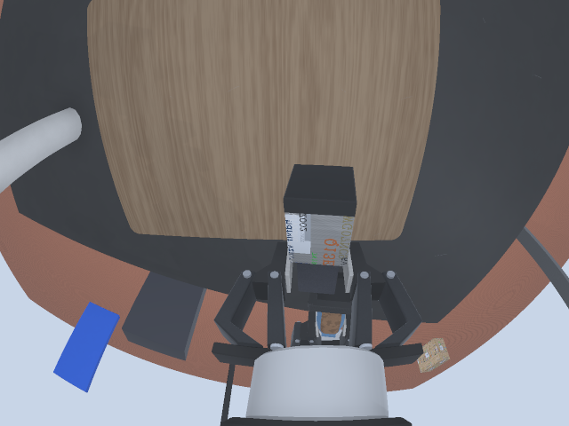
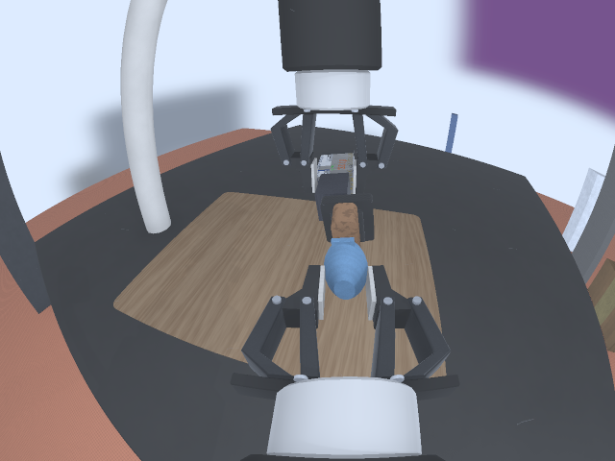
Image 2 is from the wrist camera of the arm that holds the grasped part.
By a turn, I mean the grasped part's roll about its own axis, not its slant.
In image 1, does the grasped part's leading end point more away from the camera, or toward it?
Toward
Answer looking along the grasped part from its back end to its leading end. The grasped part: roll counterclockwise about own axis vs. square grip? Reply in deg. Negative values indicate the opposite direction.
7
